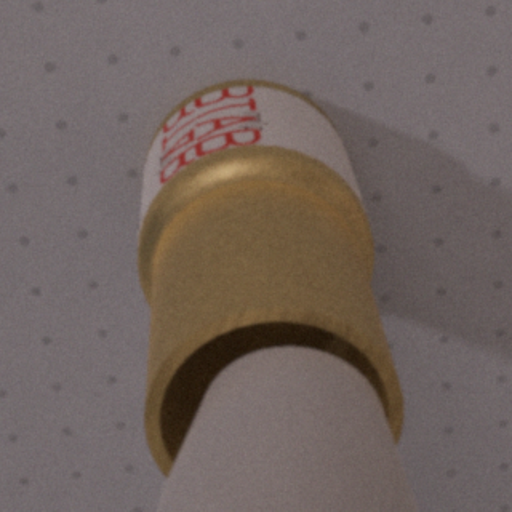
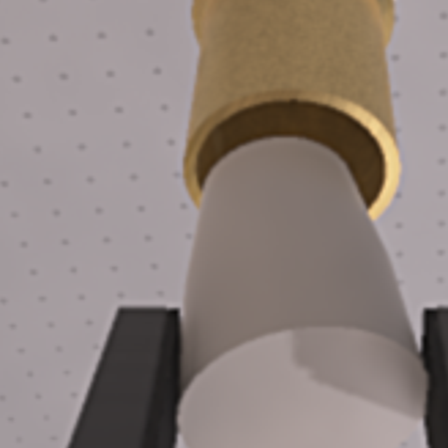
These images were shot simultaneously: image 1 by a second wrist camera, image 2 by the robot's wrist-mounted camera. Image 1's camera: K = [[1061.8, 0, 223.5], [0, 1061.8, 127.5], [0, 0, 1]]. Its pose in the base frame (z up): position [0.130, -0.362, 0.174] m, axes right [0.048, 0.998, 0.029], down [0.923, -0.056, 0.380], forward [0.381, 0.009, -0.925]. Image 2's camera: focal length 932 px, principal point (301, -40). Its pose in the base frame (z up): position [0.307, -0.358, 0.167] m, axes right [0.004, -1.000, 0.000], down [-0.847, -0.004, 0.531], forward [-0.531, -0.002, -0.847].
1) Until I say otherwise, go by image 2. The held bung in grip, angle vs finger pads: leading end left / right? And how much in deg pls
left, 7°

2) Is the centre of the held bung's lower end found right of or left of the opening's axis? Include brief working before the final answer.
Leading end at (277, 194), opening at (291, 173)
Gap along the axis ≈ 2.6 mm
Pushed straight in, it lands at (278, 180)
Its miss has a component of 13.0 px left
Scale that way ≈ 6.94 px/mm
Offset = 13.0 / 6.94 = 1.9 mm
Answer: left

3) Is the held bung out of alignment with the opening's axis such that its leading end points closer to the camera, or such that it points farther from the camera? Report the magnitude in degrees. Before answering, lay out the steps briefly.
Leading end at (277, 194)
30 mm back along its center line: (302, 385)
If it were straight, that would be at (271, 389)
The difference has a component of 2.5 px closer to the camera
At about 5.31 px/mm, that's 2.5 / 5.31 = 0.5 mm
Its rear end leans asin(0.5 / 30) = 1° that way, so its leading end points farther from the camera
Answer: farther, 1°

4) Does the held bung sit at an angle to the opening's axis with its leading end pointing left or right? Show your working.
Leading end at (277, 194)
30 mm back along its center line: (302, 385)
If it were straight, that would be at (271, 389)
The difference has a component of 30.3 px right
At about 8.71 px/mm, that's 30.3 / 8.71 = 3.5 mm
Its rear end leans asin(3.5 / 30) = 7° that way, so its leading end points left
Answer: left

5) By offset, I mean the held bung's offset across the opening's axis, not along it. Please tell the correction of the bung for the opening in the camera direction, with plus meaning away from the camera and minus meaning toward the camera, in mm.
-1.5 mm
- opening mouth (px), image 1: (274, 419)
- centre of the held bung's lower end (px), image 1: (292, 422)
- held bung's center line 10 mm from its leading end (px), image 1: (289, 483)
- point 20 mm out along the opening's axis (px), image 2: (289, 289)
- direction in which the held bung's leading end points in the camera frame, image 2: [-0.12, -0.52, 0.85]
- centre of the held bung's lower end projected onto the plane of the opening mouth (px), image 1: (290, 408)
